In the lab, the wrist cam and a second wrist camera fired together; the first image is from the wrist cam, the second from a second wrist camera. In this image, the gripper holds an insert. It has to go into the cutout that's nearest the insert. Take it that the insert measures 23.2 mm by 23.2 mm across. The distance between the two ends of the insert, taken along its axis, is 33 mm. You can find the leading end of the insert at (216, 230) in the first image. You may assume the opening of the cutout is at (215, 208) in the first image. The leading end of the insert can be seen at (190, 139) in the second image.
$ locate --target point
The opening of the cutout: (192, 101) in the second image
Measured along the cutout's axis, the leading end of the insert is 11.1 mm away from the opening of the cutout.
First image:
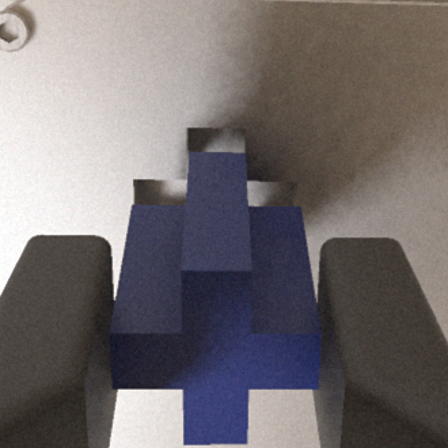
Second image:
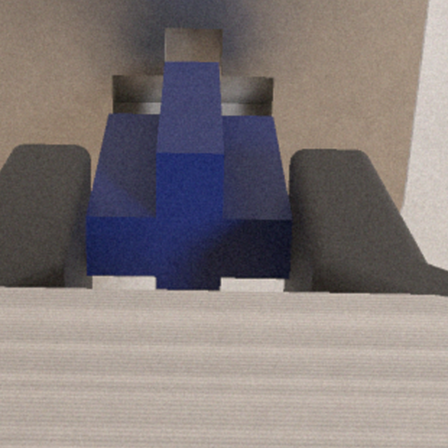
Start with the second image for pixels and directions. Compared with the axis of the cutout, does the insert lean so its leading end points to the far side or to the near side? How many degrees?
far side, 9 degrees
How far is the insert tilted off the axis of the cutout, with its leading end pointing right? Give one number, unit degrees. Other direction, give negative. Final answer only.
1
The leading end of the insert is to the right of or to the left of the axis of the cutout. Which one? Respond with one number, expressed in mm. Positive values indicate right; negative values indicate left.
-0.4
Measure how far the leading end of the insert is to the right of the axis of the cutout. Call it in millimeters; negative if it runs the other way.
-0.4
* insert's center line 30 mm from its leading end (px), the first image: (216, 347)
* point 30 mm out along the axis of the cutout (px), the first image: (210, 276)
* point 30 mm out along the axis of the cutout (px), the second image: (195, 216)
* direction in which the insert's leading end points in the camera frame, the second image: [0.01, -0.30, 0.95]
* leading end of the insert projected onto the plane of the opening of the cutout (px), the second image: (189, 101)
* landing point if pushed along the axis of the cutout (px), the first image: (218, 207)
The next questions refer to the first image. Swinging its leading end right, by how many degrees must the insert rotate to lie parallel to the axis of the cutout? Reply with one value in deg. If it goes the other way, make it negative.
2
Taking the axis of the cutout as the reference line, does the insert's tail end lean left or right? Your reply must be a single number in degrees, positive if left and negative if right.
-2
